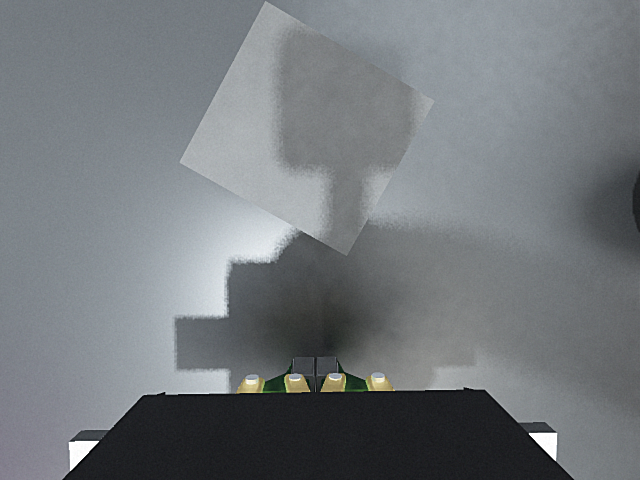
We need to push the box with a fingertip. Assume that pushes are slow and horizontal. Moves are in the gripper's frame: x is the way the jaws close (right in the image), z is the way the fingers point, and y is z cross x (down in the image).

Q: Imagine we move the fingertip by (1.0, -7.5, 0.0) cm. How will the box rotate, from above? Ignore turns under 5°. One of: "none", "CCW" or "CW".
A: CCW

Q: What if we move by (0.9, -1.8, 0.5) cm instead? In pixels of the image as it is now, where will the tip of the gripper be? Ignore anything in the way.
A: (335, 339)

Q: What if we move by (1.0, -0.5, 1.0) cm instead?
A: (336, 363)

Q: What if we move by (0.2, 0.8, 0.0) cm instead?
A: (319, 404)

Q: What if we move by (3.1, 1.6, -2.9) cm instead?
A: (406, 470)

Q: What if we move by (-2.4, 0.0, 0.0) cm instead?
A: (257, 386)
